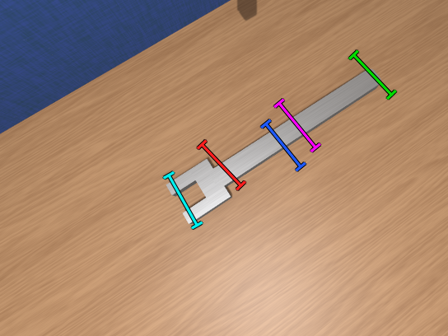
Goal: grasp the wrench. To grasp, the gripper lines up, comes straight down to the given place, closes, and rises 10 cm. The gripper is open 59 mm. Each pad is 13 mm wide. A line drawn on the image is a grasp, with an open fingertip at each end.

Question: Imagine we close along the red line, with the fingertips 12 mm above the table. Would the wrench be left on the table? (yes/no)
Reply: yes
